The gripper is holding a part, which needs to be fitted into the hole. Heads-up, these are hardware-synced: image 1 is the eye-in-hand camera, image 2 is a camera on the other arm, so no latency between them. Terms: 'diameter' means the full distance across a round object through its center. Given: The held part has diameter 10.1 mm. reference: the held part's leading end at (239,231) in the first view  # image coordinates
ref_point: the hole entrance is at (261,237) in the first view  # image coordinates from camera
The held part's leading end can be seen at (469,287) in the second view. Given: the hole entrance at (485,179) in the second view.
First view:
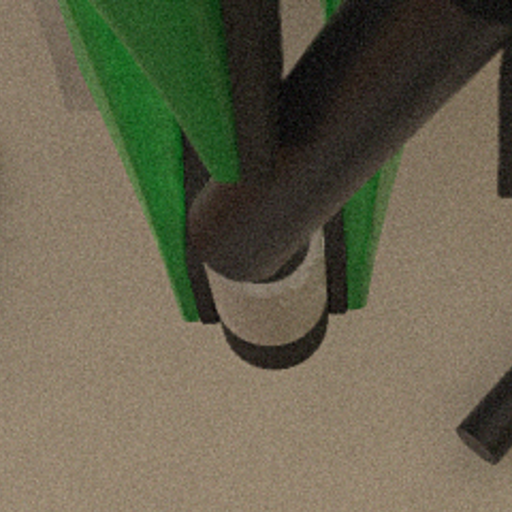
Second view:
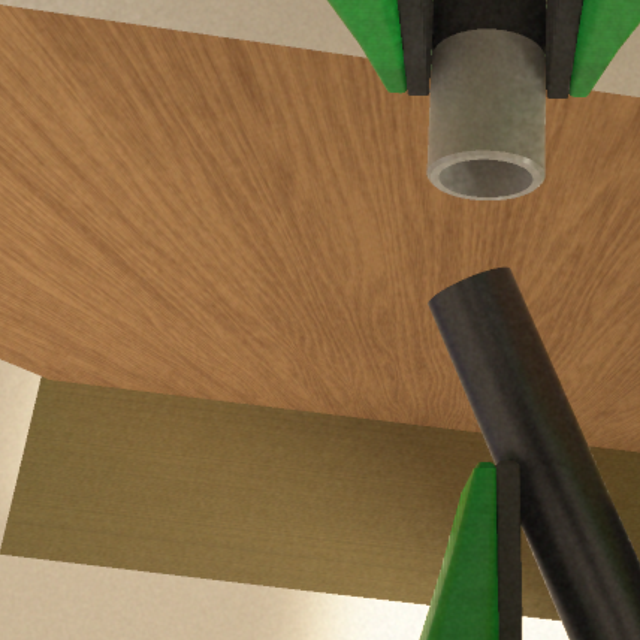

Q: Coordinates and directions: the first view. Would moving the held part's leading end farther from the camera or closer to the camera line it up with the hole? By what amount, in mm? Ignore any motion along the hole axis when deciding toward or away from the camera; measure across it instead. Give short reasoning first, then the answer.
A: The first view: tip at (239,231), hole at (261,237)
The second view: tip at (469,287), hole at (485,179)
Let g be the gap along the axis, d the offset away from the first view's camera, and s the offset to the right in the first view
s ≈ -2.0 mm
In the first view it looks 0.9 mm out along the axis: 0.43 g + 0.9 d + 0.02 s = 0.9
In the second view it looks 12.0 mm out along the axis: 0.92 g - 0.39 d - 0.04 s = 12.0
Solving: g = 11.1 mm, d = -4.3 mm
=> farther, 4.3 mm
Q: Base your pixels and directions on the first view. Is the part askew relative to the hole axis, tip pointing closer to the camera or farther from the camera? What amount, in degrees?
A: farther, 7°
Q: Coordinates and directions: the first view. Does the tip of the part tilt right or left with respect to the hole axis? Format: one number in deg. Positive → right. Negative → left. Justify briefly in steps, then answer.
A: Tip at (239,231)
30 mm back along its center line: (373,77)
If it were straight, that would be at (201,44)
The difference has a component of 164.7 px right
At about 13.68 px/mm, that's 164.7 / 13.68 = 12.0 mm
Its tail end leans asin(12.0 / 30) = 24° that way, so its tip points left
=> -24
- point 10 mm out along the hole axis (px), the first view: (253,191)
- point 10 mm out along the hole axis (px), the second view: (483,265)
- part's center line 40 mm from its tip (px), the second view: (616,628)
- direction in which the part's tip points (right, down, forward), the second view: [-0.39, -0.91, 0.15]
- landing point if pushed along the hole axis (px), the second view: (472,195)
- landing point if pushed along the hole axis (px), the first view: (249,279)
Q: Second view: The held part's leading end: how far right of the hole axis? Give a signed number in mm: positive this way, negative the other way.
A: -1.5
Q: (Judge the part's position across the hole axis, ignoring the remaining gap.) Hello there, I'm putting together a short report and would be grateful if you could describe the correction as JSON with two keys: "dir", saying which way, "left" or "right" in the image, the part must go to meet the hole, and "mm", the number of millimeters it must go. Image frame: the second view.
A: {"dir": "right", "mm": 1.5}
